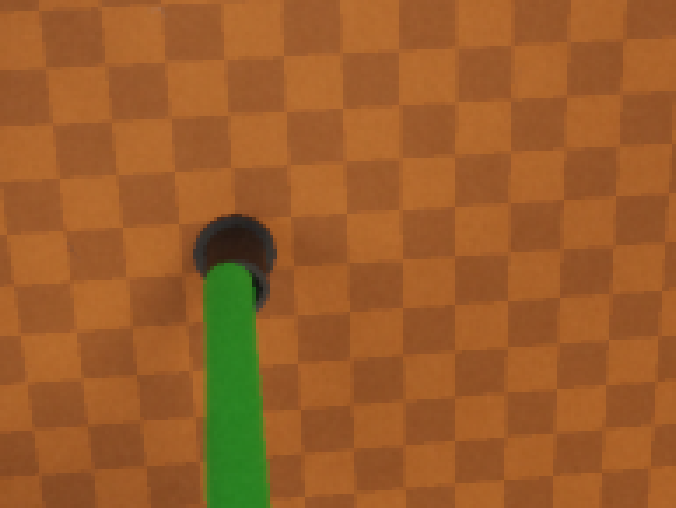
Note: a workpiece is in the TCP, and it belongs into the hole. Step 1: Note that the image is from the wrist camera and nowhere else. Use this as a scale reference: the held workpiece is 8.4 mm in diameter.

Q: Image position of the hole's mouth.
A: (237, 290)
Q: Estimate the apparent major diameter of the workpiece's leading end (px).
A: 49 px
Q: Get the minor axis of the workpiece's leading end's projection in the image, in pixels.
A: 44 px
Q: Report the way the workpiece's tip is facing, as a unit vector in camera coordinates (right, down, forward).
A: [-0.13, -0.40, 0.91]
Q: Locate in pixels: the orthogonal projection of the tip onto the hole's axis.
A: (238, 318)
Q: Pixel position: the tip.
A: (228, 285)
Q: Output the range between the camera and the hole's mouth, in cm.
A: 26.4 cm
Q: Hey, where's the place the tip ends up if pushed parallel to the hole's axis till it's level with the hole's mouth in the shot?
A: (226, 257)
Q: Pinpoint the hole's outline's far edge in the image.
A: (238, 312)
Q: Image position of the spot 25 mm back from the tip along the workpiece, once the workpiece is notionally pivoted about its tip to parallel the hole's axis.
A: (231, 354)
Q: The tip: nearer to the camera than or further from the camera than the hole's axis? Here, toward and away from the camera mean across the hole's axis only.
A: nearer
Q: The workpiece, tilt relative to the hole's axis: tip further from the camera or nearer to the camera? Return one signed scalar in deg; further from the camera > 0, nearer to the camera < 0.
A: 0
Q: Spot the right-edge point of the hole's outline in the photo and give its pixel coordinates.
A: (261, 288)
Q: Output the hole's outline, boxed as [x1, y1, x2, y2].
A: [212, 267, 261, 312]
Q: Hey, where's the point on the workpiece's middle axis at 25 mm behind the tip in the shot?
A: (231, 354)
